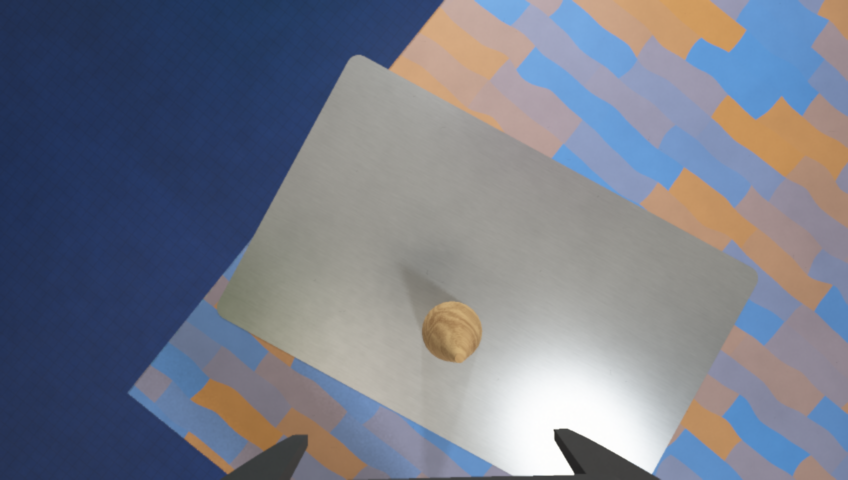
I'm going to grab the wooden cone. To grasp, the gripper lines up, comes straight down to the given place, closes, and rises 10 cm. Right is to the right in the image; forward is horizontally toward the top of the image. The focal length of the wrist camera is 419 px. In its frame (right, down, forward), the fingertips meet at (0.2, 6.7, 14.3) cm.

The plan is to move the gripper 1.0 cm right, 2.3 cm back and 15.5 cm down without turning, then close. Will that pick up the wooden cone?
No

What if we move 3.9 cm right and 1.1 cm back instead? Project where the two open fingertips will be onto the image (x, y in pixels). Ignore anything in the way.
(423, 470) and (668, 464)

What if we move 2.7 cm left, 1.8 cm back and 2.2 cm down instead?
(256, 459) and (468, 453)

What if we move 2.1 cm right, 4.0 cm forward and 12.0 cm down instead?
(394, 283) and (528, 279)

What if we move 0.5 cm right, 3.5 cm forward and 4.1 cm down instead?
(346, 313) and (537, 309)
